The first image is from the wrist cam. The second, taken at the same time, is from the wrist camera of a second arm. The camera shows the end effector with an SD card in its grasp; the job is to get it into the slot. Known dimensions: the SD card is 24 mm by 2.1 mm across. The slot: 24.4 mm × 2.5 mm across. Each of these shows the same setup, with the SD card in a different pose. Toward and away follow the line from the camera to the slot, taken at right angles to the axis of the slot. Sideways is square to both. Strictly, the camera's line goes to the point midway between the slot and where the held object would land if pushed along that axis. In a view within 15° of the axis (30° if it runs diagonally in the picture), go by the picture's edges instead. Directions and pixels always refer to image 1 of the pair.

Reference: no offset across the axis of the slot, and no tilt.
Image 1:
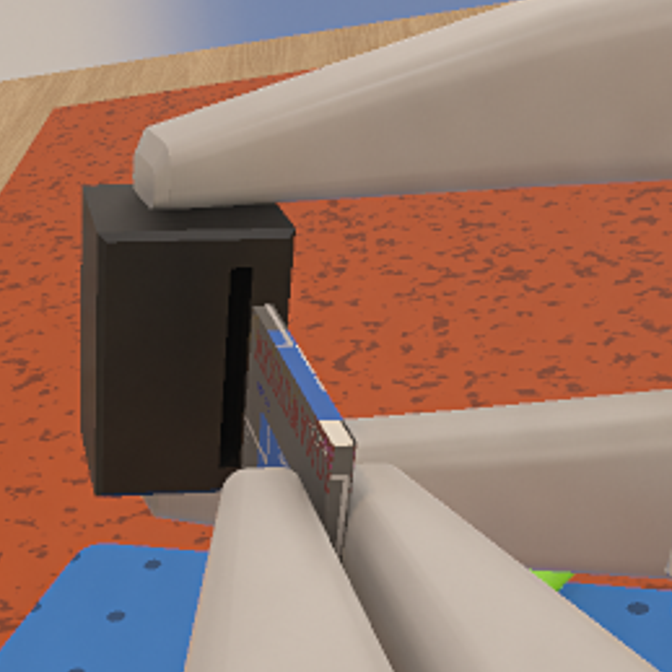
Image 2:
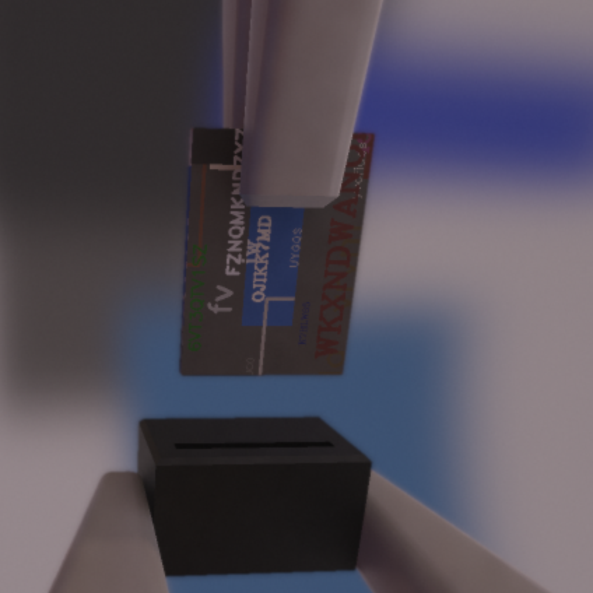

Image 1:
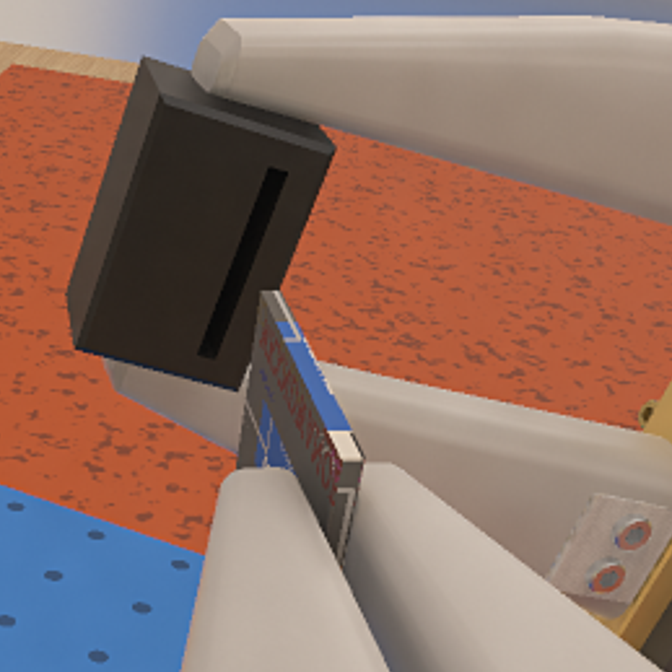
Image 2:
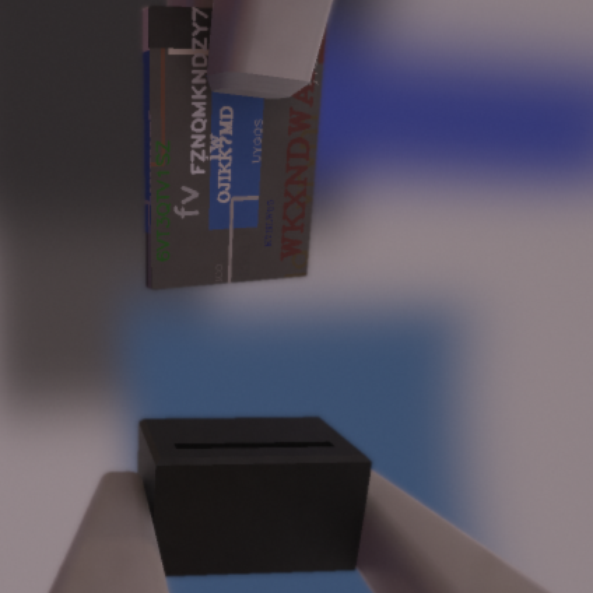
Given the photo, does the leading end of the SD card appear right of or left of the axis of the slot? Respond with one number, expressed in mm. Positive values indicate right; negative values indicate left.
-4.3
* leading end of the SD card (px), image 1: x=255, y=394
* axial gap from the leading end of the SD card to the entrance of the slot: 23.8 mm

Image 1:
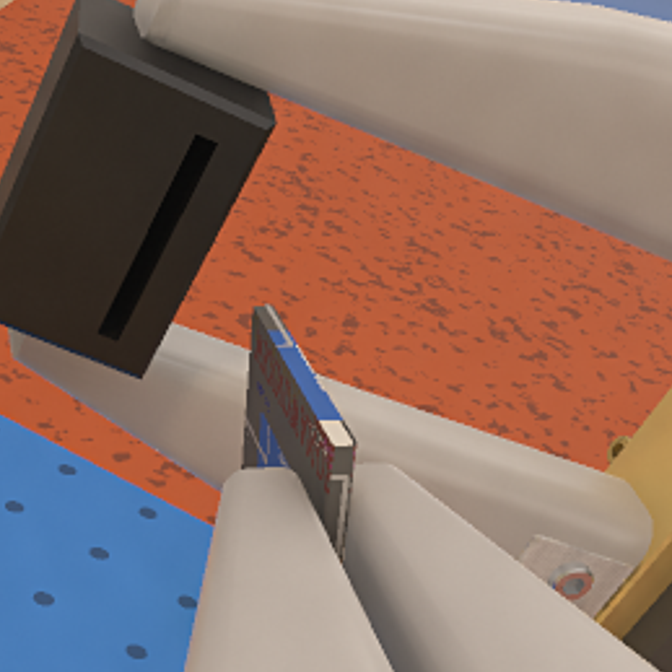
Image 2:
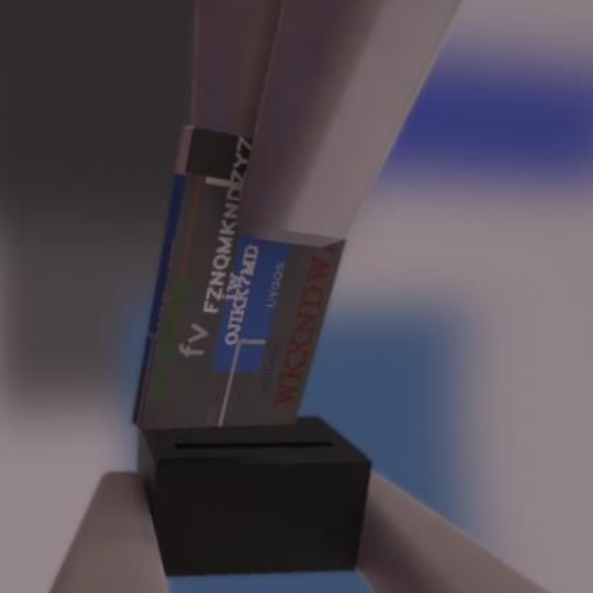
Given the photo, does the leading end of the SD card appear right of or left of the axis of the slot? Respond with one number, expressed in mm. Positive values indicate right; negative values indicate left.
8.3
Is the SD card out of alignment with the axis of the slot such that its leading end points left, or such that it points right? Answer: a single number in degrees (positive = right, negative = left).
-7
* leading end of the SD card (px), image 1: x=254, y=412
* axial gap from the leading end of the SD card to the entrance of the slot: 8.4 mm

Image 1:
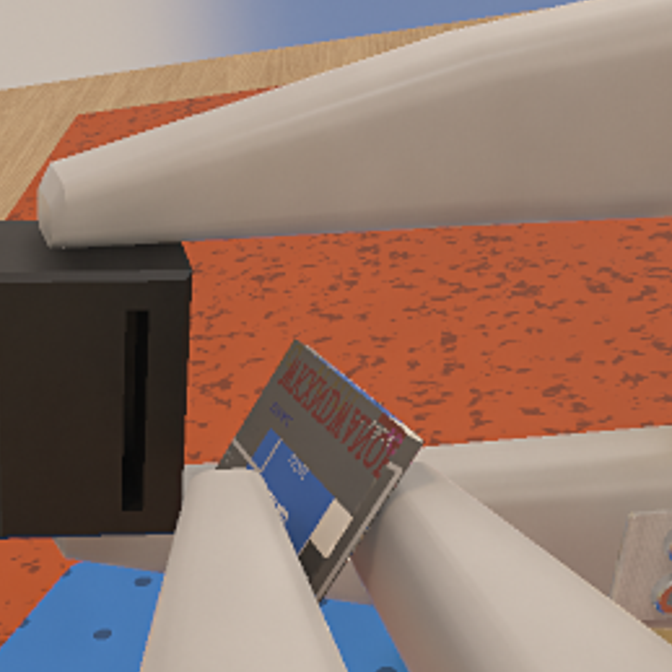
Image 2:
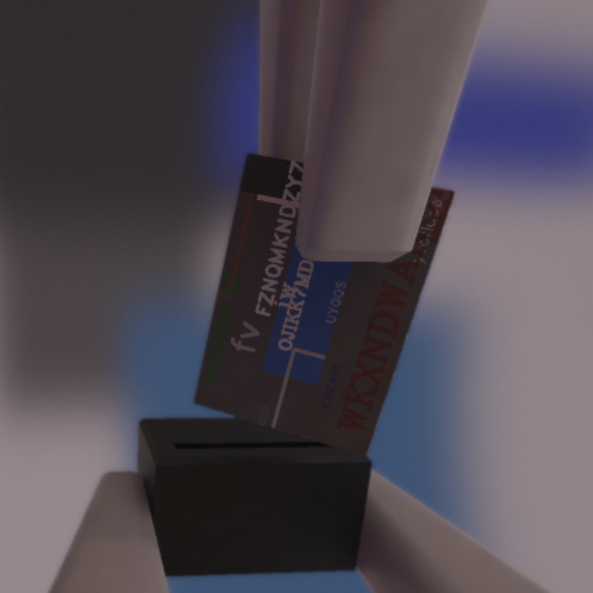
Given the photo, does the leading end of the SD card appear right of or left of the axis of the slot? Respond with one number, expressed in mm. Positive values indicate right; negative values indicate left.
10.4
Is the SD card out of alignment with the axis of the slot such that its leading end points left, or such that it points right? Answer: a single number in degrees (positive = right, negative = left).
-7
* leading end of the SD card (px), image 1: x=242, y=439
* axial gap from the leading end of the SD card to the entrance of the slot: 6.3 mm

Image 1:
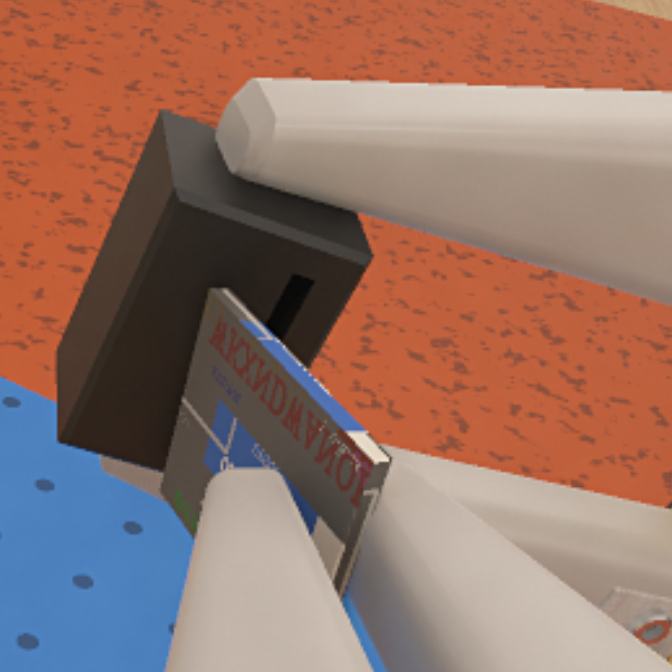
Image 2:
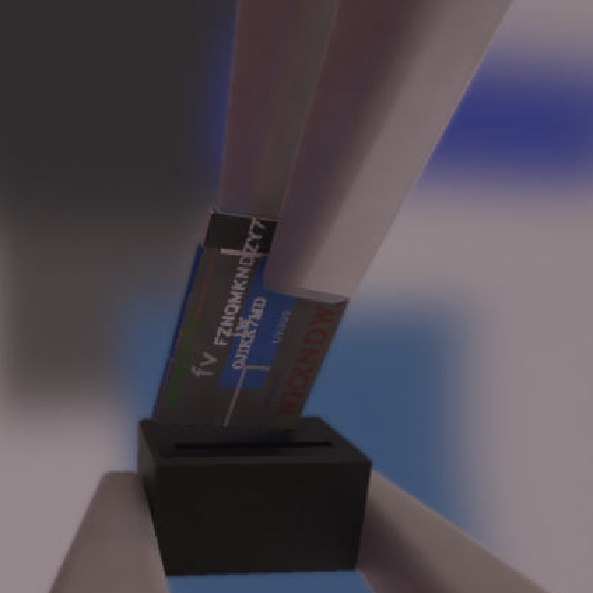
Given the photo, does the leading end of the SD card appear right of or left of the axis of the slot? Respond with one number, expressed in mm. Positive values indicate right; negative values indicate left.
-6.5
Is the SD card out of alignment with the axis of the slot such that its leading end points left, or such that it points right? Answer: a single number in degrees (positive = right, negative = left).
-19
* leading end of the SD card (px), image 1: x=191, y=393
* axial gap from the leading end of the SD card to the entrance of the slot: 1.7 mm
